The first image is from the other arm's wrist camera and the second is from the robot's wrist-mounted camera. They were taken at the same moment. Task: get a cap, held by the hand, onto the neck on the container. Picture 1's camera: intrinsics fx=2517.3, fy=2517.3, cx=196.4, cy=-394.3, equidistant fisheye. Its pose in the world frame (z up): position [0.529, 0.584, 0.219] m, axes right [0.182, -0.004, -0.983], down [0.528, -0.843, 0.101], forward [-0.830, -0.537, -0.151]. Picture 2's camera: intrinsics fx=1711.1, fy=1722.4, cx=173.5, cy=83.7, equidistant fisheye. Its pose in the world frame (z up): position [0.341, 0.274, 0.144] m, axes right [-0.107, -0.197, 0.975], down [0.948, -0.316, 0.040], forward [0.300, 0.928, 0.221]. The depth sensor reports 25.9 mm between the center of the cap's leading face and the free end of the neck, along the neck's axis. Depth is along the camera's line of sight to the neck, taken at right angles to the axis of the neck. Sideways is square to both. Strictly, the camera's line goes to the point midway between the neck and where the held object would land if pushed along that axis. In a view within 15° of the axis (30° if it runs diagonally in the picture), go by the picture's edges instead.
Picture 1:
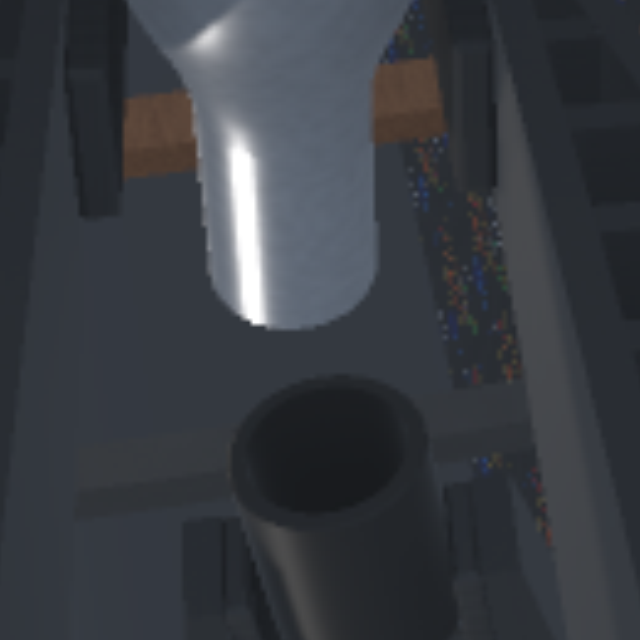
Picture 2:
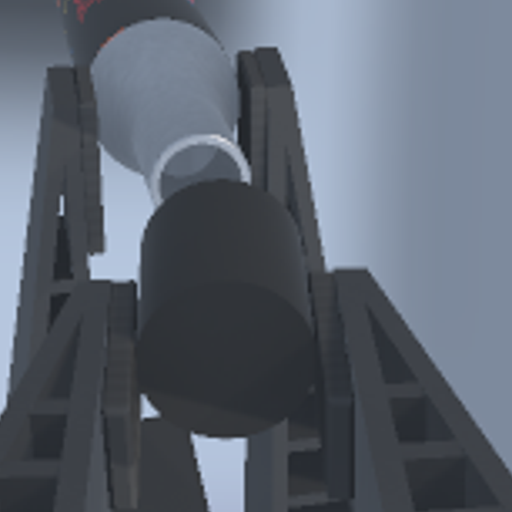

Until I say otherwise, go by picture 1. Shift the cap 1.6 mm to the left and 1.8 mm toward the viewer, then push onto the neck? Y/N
No. Swing the cap's tail end 8° to the left and 5° away from the viewer, pivoting on its leading end. Then make that move, and push it straight on.

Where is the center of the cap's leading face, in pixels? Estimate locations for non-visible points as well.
[325, 449]

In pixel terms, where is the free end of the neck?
[293, 265]

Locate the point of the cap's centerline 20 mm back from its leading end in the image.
[366, 592]

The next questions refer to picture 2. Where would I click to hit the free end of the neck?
[200, 184]

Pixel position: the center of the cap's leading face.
[221, 251]

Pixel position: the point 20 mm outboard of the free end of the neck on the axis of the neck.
[228, 246]

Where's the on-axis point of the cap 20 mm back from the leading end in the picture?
[225, 352]

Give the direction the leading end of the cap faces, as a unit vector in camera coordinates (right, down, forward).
[0.00, -0.36, 0.93]

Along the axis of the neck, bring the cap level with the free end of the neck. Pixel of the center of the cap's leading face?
[186, 170]

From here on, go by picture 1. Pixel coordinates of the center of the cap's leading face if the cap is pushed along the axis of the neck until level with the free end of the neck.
[313, 244]

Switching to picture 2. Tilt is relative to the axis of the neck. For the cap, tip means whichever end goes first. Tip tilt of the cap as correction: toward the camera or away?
As correction, the tip should be tilted 2° away from the camera.

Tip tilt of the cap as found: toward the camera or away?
As found, the tip is tilted 2° toward the camera.

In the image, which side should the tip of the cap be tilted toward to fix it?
Left

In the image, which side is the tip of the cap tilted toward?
Right
